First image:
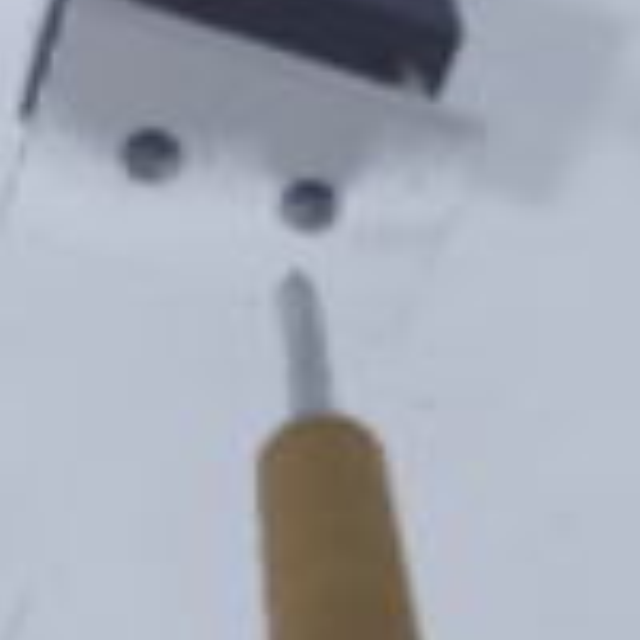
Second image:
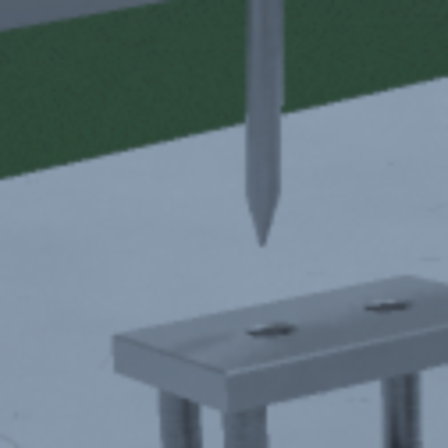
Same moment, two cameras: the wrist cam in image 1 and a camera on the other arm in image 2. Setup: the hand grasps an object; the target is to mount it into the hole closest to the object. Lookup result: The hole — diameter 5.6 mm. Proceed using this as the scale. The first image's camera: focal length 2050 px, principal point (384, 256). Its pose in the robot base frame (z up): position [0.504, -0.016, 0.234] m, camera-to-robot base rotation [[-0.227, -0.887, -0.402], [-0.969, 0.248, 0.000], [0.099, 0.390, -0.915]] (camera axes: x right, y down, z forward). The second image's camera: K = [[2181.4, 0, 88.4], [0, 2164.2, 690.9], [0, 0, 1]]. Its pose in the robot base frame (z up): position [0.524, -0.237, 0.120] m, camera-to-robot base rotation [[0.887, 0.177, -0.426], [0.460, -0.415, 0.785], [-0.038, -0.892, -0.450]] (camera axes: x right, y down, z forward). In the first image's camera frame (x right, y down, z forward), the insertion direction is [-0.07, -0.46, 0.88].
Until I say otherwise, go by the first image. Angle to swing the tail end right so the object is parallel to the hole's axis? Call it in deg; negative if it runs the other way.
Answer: -2
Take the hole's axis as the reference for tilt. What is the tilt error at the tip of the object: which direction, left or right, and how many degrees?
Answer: Left, 2°
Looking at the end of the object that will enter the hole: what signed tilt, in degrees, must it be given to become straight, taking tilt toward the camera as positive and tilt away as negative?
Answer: 5°
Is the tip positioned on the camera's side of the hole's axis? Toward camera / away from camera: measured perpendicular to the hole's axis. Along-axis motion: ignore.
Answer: No
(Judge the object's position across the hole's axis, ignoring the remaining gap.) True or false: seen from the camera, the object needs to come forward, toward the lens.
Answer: True
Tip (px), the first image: (294, 270)
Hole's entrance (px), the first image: (311, 206)
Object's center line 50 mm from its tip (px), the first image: (328, 529)
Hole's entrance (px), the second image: (270, 329)
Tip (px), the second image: (262, 246)
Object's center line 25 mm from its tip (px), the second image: (265, 25)
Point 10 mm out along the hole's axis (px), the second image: (266, 244)
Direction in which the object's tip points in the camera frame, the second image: [0.02, 0.89, 0.45]
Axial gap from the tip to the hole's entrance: 9 mm
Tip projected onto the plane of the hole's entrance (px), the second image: (265, 324)
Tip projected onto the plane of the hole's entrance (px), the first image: (291, 227)
